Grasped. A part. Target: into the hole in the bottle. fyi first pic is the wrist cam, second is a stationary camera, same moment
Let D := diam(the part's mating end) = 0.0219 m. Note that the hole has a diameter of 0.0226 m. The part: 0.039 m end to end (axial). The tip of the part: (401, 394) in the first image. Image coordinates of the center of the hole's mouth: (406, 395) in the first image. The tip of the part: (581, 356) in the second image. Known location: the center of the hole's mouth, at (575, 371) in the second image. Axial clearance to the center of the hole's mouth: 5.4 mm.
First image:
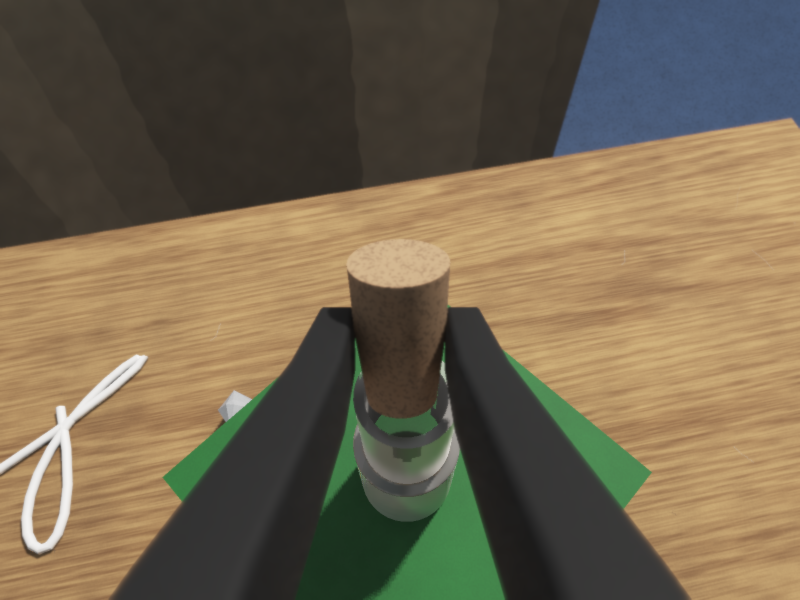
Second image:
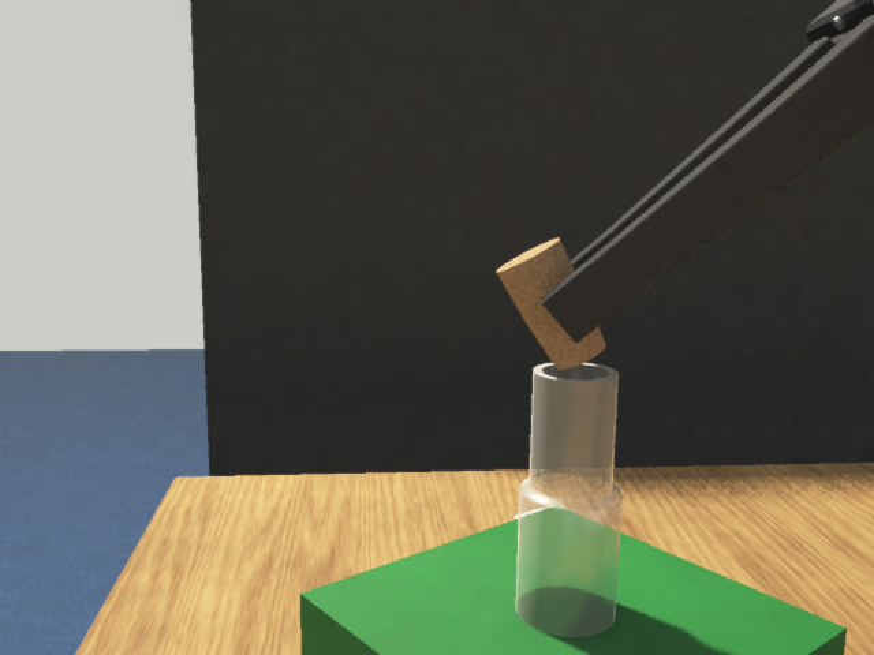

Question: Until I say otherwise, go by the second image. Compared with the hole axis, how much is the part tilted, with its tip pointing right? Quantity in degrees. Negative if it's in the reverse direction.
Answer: 29

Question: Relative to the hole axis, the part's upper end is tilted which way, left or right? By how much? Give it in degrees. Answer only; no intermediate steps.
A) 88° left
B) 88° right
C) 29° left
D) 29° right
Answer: C

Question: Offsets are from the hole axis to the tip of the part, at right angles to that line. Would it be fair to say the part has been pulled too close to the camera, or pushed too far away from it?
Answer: pulled

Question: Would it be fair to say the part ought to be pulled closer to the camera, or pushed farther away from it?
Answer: pushed
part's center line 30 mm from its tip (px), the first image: (399, 294)
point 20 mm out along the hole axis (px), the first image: (406, 366)
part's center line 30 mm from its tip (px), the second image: (539, 277)
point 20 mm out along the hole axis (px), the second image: (577, 313)
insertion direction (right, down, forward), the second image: [-0.01, 0.98, 0.19]
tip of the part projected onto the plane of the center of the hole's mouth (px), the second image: (580, 372)
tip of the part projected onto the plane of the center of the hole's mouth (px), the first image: (402, 401)
